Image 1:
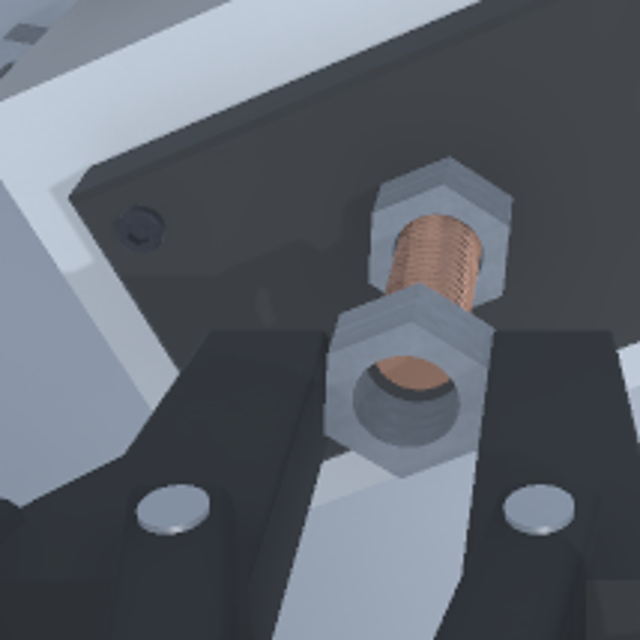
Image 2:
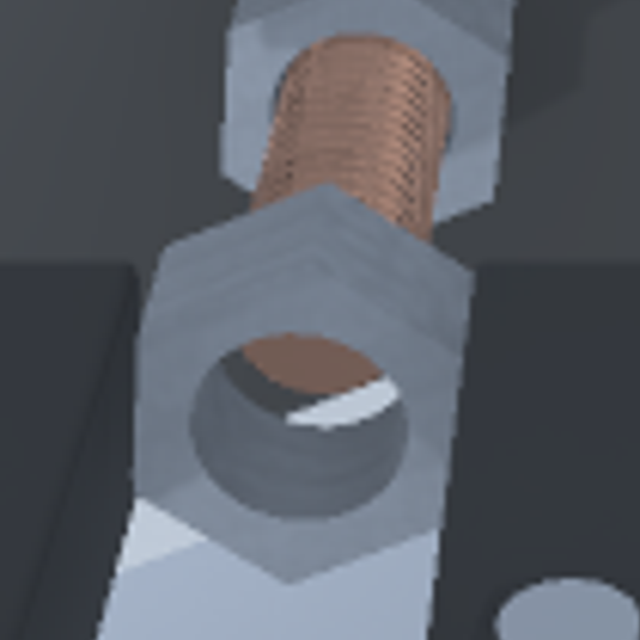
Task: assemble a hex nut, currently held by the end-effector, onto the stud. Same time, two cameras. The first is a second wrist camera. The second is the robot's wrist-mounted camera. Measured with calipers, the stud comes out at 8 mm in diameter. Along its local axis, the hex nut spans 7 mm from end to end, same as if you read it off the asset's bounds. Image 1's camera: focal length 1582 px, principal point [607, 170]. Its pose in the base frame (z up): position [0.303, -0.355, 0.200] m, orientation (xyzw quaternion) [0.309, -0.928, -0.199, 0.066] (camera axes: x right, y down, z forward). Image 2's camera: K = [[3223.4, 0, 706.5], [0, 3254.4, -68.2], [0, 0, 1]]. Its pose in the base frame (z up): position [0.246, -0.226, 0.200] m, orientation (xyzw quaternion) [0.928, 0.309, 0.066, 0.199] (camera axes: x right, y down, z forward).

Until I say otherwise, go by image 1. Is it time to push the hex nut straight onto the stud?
Yes. It's lined up and straight, so push it straight on.
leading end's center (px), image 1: [415, 358]
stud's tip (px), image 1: [417, 352]
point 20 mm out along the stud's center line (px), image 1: [387, 493]
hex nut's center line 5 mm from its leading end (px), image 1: [408, 390]
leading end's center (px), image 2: [318, 337]
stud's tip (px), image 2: [320, 317]
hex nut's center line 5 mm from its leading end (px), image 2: [304, 403]
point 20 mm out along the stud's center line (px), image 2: [259, 609]
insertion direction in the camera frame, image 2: [0.00, -0.41, 0.91]
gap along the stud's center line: 1 mm
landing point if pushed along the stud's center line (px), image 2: [321, 321]
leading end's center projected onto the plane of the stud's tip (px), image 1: [417, 350]
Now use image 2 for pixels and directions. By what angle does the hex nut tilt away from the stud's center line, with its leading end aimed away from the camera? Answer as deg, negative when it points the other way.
0.0
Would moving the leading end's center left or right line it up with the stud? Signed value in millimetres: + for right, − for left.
0
